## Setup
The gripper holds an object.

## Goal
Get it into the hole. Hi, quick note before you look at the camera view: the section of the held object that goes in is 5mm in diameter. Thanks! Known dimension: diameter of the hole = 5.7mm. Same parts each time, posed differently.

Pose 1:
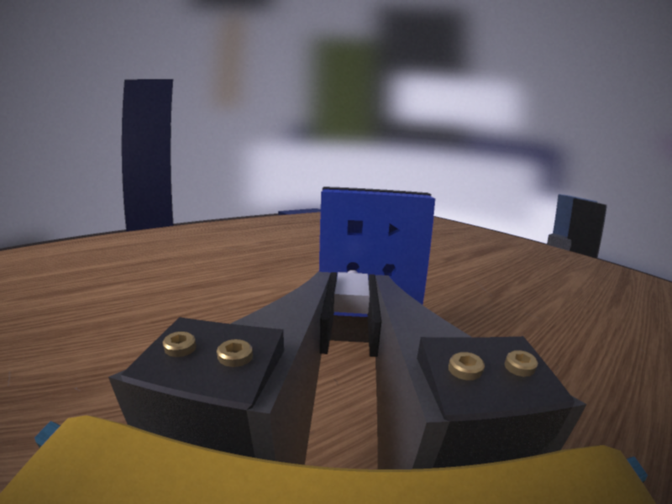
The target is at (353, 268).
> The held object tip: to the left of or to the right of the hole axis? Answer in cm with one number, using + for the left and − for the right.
0.00
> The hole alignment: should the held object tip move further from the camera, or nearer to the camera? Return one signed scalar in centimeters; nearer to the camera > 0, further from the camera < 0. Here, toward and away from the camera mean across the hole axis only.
0.00
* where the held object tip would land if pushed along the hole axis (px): (353, 268)

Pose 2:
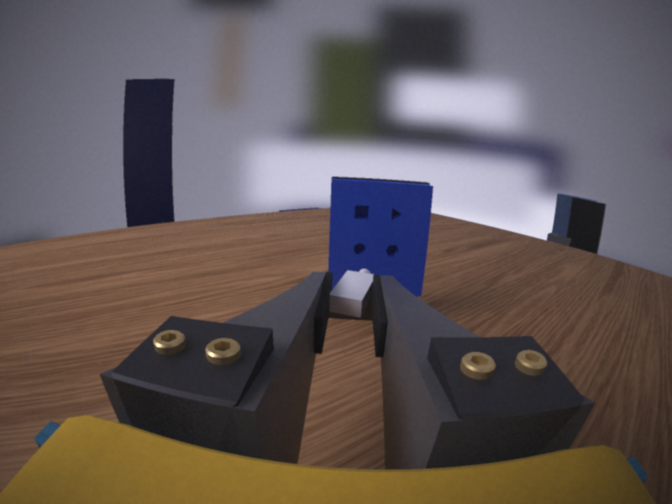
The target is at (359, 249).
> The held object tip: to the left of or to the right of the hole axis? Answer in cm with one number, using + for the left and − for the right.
-0.18
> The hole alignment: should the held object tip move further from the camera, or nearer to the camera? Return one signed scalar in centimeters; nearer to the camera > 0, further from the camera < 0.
0.31
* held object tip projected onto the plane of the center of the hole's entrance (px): (363, 255)

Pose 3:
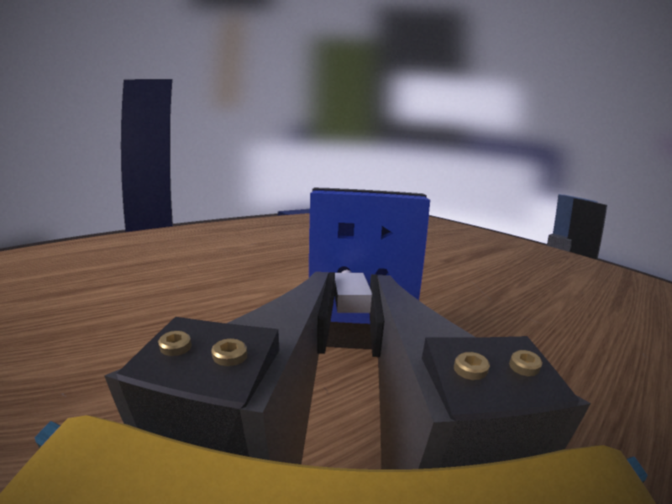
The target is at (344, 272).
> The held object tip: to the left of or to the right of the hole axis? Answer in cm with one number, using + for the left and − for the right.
-0.12
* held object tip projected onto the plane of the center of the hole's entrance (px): (346, 273)

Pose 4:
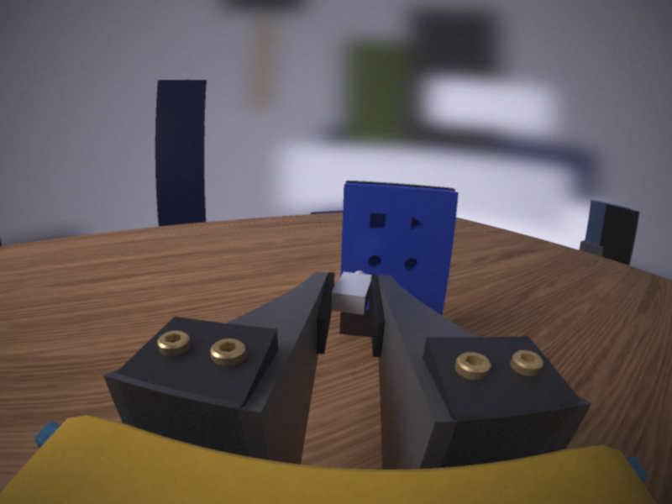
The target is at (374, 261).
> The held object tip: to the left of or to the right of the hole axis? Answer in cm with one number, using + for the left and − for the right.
0.46
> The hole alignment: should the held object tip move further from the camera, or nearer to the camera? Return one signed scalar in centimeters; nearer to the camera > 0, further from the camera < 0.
0.40
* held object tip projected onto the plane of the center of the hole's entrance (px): (362, 268)

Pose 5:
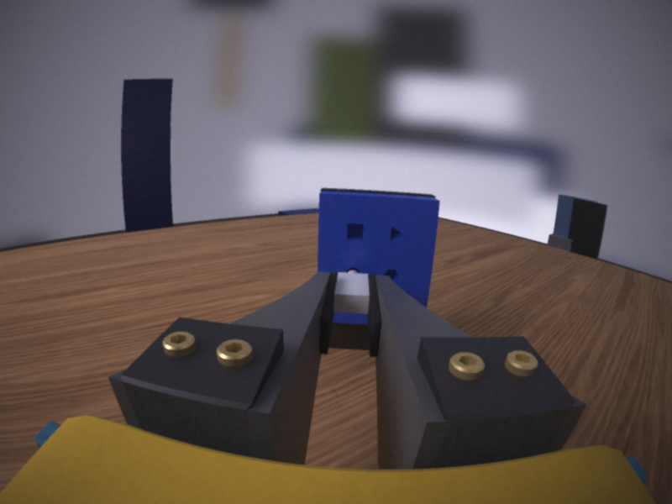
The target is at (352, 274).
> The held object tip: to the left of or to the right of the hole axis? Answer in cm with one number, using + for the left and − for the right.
0.00
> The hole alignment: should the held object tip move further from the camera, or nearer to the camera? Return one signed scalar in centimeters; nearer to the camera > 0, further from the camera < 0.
0.00
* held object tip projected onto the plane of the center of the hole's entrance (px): (352, 274)

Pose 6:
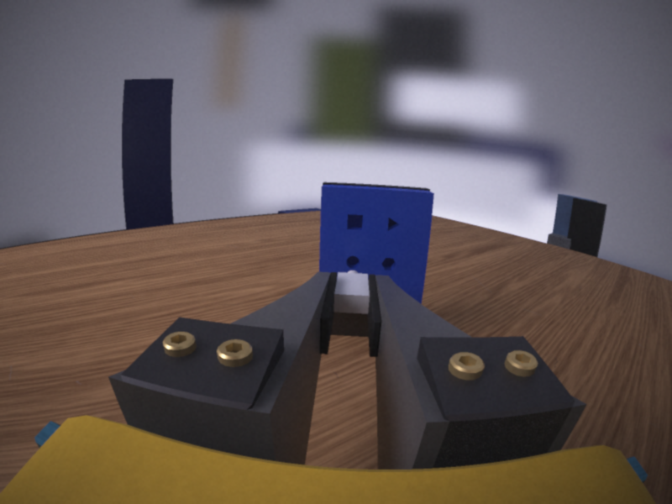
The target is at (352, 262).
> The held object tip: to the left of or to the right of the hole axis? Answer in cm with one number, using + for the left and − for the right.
-0.02
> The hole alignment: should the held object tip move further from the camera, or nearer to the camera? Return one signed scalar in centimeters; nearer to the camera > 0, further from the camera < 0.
0.19
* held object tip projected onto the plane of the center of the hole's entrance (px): (353, 266)

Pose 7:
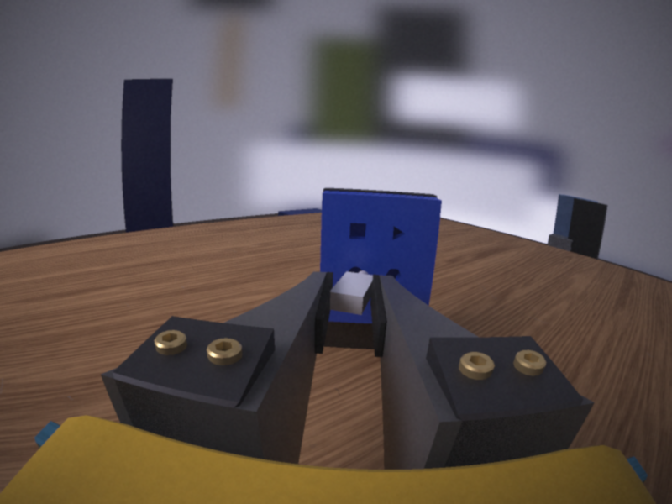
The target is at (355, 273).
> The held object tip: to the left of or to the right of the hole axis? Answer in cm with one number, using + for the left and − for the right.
-0.32
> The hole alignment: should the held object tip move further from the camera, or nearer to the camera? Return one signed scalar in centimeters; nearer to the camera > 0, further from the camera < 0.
0.02
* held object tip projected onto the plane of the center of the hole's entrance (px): (363, 273)

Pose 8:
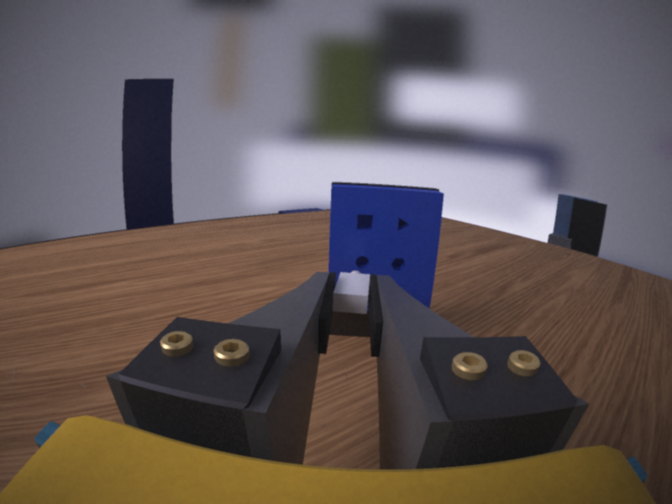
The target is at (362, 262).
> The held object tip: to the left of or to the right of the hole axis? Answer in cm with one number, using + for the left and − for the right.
0.29
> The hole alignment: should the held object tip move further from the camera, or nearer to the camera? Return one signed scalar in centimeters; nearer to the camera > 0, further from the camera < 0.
0.22
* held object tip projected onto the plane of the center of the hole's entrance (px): (355, 267)
